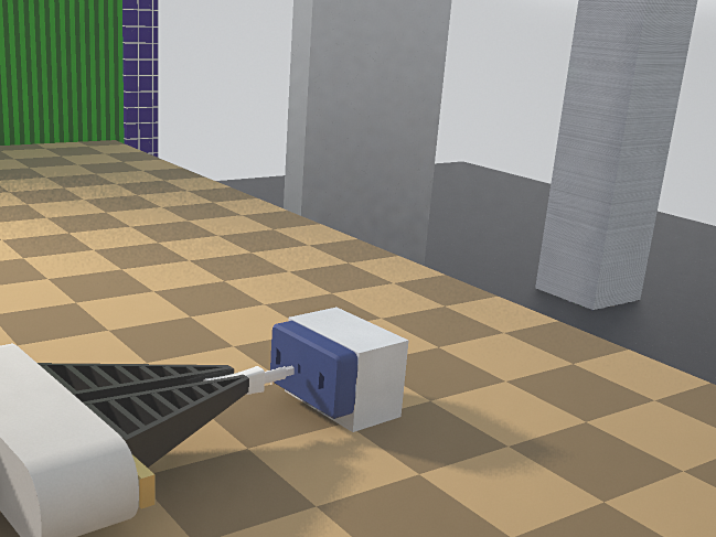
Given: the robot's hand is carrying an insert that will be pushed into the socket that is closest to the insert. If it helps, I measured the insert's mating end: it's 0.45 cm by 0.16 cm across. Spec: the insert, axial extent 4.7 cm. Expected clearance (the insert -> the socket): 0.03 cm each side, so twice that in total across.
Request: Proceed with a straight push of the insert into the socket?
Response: Yes. It's lined up and straight, so slide it straight in.
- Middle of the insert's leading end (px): [293, 370]
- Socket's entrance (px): [299, 369]
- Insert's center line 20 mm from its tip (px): [257, 379]
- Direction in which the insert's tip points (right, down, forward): [0.80, -0.16, 0.57]
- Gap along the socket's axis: 0.0038 m
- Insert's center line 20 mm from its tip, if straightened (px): [257, 379]
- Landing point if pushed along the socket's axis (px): [299, 368]
